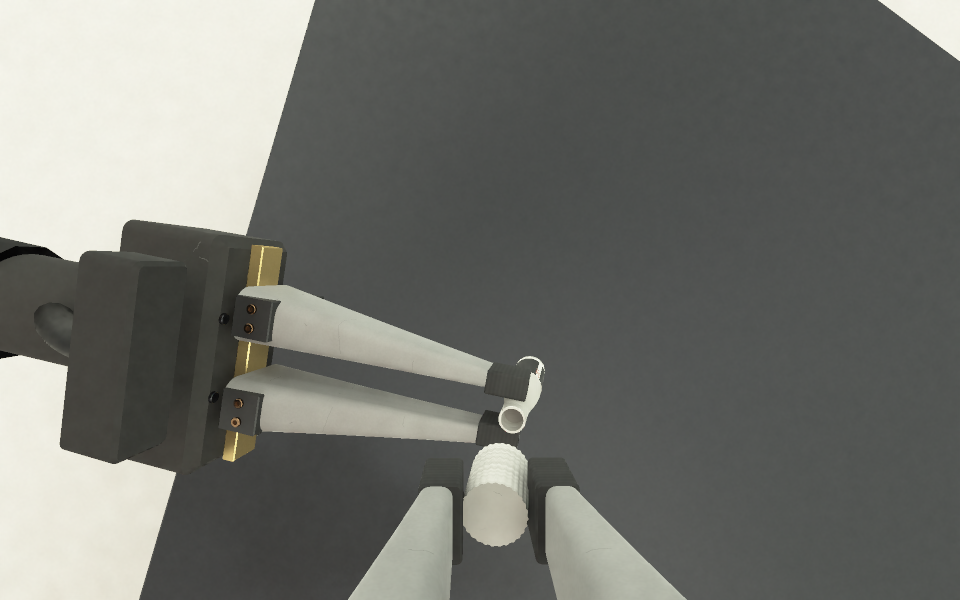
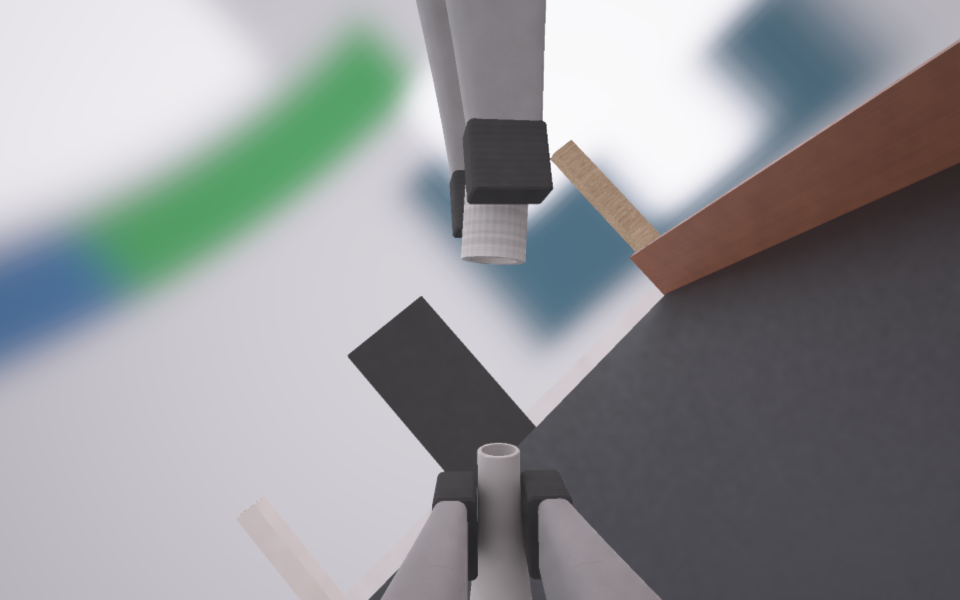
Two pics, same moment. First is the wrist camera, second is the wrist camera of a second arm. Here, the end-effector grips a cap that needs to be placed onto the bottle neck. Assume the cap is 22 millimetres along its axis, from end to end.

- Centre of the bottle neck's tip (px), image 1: [512, 419]
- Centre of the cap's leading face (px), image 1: [500, 470]
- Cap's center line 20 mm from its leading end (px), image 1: [494, 510]
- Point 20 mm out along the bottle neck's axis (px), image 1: [505, 437]
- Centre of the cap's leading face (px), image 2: [493, 260]
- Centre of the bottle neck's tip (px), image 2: [498, 449]
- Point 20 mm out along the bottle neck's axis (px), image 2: [497, 371]
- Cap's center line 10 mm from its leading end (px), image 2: [495, 222]
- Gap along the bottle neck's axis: 48.2 mm
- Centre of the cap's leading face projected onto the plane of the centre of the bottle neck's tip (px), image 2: [495, 447]
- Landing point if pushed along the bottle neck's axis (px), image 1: [517, 419]
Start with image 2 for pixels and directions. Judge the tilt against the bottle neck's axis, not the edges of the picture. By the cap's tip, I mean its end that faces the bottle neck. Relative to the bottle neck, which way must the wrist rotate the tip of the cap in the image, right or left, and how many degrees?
Right, 4 degrees
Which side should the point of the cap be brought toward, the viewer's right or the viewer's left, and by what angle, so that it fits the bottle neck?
The viewer's right, 4°
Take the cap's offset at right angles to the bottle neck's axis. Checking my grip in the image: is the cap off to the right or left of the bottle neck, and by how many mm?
Left, 0.7 mm
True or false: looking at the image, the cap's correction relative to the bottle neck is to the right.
True
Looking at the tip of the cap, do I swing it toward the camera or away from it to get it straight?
Away
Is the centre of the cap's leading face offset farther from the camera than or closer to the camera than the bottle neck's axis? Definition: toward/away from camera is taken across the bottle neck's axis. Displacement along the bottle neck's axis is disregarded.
Farther
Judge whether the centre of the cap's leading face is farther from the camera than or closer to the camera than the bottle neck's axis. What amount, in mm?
Farther, 2.1 mm
